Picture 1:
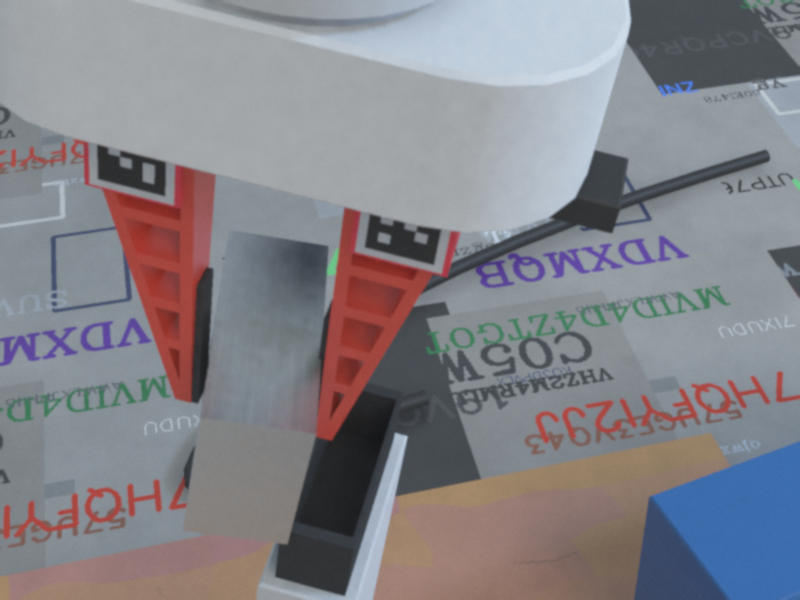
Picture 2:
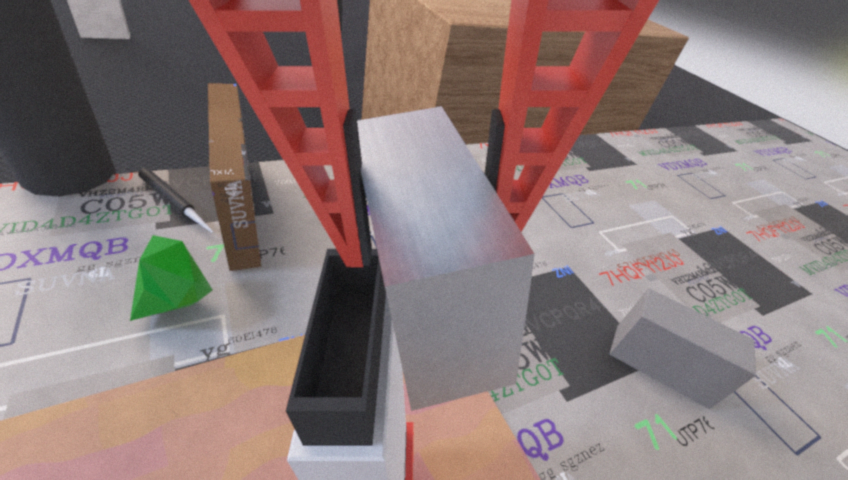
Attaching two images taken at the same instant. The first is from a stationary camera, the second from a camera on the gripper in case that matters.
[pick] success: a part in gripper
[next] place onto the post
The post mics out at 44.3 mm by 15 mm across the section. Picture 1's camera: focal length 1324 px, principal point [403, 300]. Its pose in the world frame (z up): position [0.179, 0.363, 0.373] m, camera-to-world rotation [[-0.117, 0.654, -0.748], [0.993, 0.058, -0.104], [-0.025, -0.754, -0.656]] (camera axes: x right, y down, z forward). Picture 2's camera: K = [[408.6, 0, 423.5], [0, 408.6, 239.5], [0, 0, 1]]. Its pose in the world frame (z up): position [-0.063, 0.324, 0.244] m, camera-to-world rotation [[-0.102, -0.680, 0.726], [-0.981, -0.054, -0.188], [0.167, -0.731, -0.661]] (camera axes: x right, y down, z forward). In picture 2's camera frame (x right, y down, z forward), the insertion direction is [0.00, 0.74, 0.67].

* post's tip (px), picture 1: [345, 456]
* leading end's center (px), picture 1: [246, 439]
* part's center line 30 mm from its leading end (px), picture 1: [266, 341]
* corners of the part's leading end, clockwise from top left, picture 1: [210, 345], [302, 358], [287, 545], [182, 531]
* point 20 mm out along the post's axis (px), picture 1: [356, 392]
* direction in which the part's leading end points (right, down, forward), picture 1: [-0.21, 0.70, 0.68]
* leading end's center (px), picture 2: [433, 299]
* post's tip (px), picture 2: [342, 315]
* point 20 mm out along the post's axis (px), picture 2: [329, 252]
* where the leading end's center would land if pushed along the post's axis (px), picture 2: [432, 303]
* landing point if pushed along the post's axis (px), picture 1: [246, 443]
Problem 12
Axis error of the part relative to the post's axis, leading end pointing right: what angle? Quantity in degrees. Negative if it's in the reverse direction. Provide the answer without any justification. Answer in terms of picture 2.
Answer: 4
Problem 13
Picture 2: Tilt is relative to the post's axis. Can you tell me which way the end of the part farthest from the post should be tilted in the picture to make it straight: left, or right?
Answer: Right
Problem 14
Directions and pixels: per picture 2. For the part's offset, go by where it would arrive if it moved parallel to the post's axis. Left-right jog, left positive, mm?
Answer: 20.9 mm
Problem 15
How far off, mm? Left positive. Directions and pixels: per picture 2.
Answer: -20.9 mm
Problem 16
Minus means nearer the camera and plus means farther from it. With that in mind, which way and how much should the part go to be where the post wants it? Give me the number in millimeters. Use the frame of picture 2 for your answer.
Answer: -0.7 mm
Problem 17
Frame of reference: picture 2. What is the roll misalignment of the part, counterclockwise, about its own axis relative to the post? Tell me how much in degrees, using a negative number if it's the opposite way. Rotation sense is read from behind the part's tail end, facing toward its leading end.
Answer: 13
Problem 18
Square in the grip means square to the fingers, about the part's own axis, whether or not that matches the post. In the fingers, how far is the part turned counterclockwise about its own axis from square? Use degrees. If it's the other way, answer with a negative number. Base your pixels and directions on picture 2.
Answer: 13
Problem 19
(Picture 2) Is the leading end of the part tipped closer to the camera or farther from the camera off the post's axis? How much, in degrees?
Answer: closer, 1 deg
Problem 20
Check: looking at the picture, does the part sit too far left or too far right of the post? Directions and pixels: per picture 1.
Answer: Too far left
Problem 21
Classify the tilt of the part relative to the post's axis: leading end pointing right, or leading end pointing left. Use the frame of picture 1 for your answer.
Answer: left
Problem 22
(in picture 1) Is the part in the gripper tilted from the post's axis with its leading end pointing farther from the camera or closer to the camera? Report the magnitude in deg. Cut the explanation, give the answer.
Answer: farther, 1 deg
